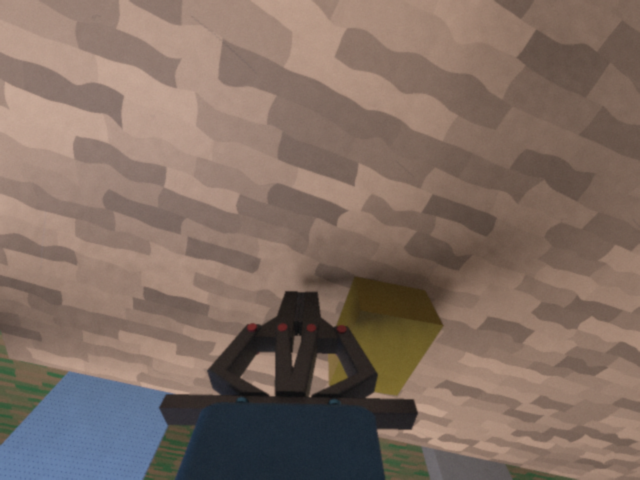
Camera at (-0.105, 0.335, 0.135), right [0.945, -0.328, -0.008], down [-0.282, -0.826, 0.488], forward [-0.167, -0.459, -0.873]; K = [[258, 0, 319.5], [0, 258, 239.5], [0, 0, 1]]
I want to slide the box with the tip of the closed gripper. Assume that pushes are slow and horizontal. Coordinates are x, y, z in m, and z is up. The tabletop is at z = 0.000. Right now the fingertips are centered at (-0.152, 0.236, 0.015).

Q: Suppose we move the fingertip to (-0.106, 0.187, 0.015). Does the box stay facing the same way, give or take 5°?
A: No.
